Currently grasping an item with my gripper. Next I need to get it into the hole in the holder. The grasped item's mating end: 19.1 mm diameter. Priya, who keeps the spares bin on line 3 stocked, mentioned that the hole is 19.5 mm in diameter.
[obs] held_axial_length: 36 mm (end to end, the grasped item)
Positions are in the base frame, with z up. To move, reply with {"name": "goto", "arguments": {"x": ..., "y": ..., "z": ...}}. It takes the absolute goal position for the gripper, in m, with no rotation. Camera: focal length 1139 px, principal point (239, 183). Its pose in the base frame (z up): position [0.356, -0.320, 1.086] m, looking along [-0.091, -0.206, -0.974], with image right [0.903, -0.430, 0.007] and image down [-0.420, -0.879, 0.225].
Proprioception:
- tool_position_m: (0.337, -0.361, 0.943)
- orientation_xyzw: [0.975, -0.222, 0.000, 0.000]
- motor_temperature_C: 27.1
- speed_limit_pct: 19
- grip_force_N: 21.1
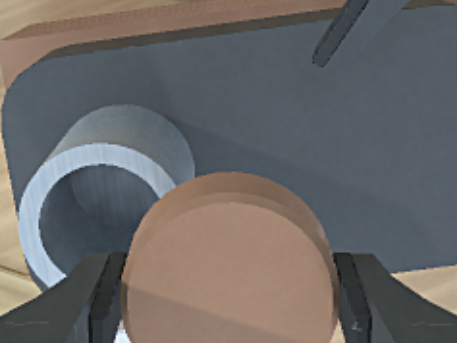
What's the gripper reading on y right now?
-0.361
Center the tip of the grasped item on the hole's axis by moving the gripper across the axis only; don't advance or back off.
{"name": "goto", "arguments": {"x": 0.319, "y": -0.353, "z": 0.943}}
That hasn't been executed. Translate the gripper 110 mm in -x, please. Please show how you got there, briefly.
Now at (0.337, -0.361, 0.943)
Move by (-0.110, 0.000, 0.000)
x: 0.337 - 0.110 = 0.227
y: -0.361 + 0.000 = -0.361
z: 0.943 + 0.000 = 0.943
Answer: {"name": "goto", "arguments": {"x": 0.227, "y": -0.361, "z": 0.943}}
